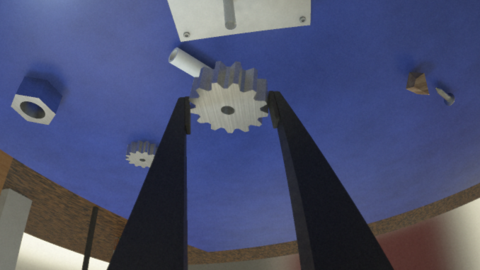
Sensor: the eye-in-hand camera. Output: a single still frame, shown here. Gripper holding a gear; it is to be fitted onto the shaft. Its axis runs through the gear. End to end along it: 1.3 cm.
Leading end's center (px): [230, 88]
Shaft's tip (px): [230, 26]
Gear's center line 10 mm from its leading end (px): [228, 105]
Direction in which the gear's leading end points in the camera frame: [0.20, -0.73, 0.65]
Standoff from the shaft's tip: 34 mm
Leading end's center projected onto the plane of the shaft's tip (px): [227, 42]
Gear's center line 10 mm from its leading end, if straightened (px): [231, 105]

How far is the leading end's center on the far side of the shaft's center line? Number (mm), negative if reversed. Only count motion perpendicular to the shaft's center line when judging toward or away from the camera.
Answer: +11

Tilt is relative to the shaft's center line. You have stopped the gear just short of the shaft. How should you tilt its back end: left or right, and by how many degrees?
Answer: Right, 9°

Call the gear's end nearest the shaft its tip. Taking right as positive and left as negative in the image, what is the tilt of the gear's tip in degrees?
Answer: 9°
